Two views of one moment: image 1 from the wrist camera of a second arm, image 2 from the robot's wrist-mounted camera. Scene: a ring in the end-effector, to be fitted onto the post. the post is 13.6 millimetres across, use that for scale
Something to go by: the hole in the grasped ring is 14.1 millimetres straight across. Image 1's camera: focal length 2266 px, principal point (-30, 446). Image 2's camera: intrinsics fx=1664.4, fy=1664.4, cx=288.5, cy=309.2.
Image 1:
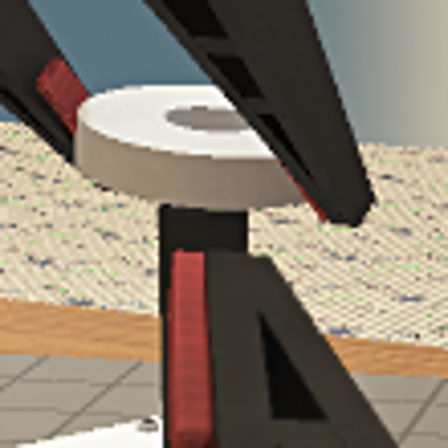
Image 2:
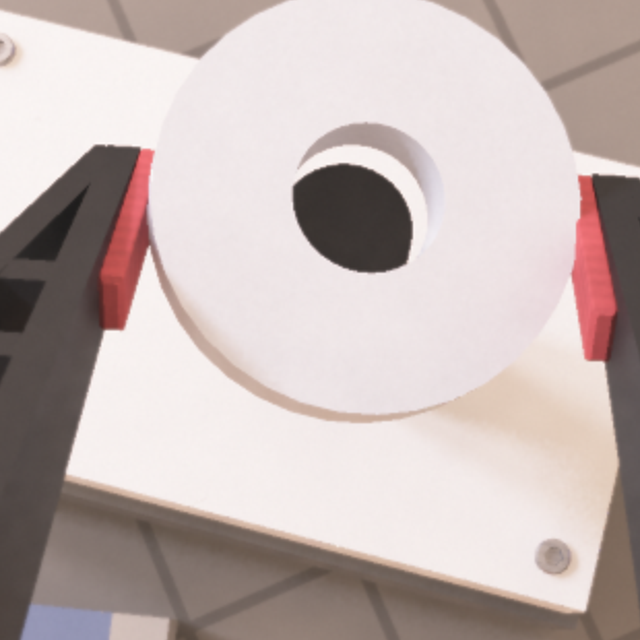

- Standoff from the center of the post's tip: 6 mm
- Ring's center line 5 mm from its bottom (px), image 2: (363, 204)
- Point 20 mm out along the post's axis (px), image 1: (200, 72)
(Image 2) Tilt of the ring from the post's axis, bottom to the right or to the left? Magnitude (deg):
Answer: 8° left
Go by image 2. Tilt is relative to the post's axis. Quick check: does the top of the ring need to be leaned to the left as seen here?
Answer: Yes.
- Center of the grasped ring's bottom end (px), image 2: (354, 216)
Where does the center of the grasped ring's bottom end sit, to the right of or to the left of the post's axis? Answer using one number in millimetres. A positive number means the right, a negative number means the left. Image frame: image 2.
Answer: +1
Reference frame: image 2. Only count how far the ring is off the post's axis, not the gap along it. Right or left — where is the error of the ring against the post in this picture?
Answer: Right
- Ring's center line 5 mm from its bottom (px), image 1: (209, 137)
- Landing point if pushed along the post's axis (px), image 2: (354, 230)
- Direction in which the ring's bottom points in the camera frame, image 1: [-0.04, 0.92, 0.40]
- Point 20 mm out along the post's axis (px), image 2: (346, 175)
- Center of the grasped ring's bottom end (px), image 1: (207, 170)
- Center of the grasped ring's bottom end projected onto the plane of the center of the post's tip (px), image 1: (207, 206)
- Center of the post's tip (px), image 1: (202, 206)
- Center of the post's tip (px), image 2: (343, 230)
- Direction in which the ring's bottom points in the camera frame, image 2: [-0.12, 0.17, 0.98]
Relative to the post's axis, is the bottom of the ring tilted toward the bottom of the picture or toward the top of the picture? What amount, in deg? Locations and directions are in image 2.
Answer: 1° up
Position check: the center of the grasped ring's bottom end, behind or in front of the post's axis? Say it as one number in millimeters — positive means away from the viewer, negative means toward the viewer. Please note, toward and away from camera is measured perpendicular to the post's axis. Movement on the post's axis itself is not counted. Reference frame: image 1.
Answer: -1
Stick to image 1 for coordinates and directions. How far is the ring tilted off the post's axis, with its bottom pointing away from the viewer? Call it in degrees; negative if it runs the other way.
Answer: +6
